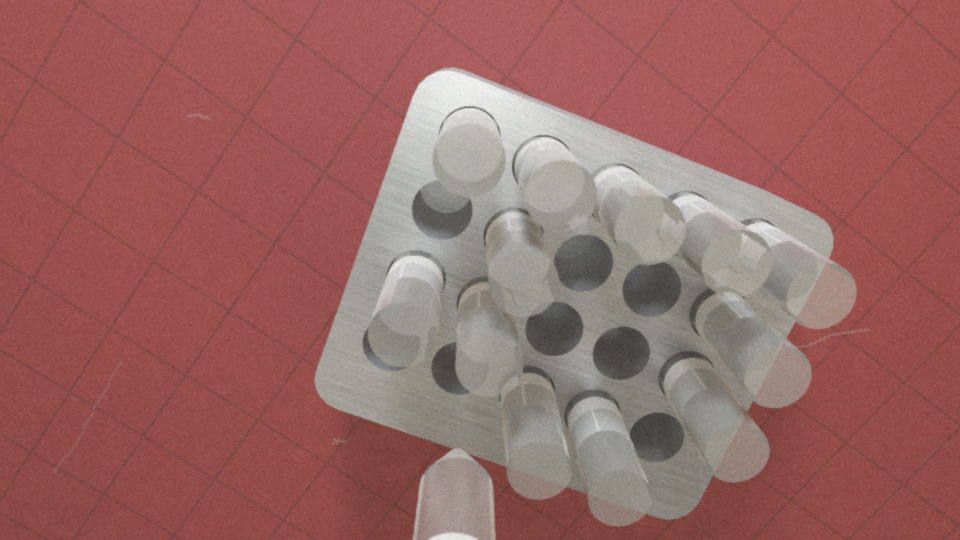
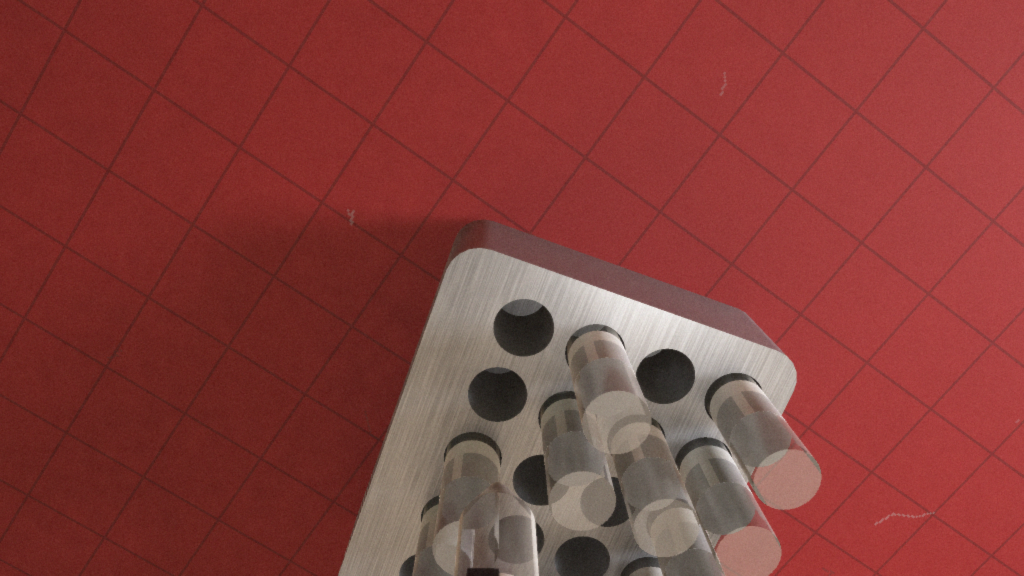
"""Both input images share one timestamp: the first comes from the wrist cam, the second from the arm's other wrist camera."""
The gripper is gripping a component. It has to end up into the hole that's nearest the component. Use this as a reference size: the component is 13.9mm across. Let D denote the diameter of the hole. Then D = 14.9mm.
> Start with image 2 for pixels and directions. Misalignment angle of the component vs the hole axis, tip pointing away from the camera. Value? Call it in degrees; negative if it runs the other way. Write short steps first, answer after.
If it were straight, the component would be seen about 31° from end-on
It's seen about 31° from end-on
Its back end leans 31 - 31 = 0°
So: 0
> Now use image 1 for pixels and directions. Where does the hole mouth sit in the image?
(459, 368)
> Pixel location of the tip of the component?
(457, 455)
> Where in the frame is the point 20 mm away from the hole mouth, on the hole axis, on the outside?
(458, 402)
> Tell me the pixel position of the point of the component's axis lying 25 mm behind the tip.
(454, 531)
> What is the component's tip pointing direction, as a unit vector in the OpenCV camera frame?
[-0.01, -0.28, 0.96]
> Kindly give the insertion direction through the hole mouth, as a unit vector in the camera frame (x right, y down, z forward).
[-0.01, -0.28, 0.96]
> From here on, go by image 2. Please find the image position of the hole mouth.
(497, 394)
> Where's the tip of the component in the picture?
(497, 489)
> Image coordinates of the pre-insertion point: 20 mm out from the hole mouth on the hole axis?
(496, 431)
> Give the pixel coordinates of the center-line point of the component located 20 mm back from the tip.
(496, 551)
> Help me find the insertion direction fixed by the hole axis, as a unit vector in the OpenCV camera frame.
[-0.01, -0.28, 0.96]
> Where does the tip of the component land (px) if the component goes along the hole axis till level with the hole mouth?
(499, 395)
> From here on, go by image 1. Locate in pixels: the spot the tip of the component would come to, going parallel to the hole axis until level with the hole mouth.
(460, 366)
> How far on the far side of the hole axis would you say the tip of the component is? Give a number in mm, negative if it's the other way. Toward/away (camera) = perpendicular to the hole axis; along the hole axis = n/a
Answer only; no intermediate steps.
-0.4
